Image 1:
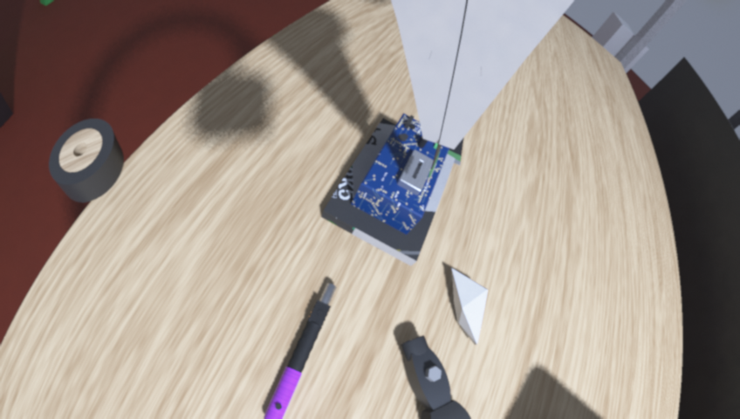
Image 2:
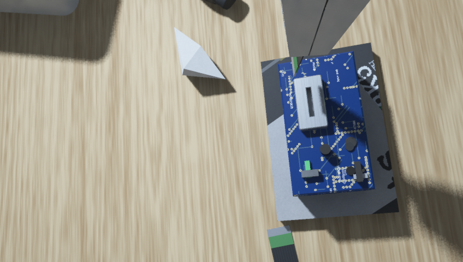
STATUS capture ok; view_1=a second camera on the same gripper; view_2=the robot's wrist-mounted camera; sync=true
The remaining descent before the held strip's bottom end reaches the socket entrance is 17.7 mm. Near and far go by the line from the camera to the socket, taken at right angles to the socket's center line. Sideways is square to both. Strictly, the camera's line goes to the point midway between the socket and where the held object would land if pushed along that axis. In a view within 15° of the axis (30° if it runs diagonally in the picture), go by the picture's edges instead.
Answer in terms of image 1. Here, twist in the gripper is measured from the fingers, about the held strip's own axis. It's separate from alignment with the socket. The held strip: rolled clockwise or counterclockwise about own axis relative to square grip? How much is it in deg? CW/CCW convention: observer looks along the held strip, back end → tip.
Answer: 0°
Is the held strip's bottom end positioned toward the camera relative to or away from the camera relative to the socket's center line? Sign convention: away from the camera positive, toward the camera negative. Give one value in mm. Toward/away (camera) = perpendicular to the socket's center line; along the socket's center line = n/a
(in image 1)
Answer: -13
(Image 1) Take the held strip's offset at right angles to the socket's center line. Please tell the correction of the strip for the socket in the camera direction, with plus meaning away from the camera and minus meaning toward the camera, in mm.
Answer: +13 mm
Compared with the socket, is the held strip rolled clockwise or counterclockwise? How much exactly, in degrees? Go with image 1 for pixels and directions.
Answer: 0°
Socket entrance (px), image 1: (417, 169)
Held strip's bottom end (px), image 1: (431, 173)
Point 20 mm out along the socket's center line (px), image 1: (433, 147)
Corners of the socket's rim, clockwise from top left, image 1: (420, 160), (423, 161), (415, 178), (412, 176)
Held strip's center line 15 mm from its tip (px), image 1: (437, 152)
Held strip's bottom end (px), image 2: (292, 62)
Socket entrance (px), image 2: (310, 101)
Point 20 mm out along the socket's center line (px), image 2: (307, 90)
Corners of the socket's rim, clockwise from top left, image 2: (306, 87), (310, 87), (314, 116), (309, 116)
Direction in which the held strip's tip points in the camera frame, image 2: [0.00, 0.23, 0.97]
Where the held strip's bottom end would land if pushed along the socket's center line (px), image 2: (296, 75)
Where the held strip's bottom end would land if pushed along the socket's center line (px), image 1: (417, 191)
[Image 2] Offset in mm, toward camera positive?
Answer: -15 mm
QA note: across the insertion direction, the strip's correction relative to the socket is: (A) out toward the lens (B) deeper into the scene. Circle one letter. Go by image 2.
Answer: A
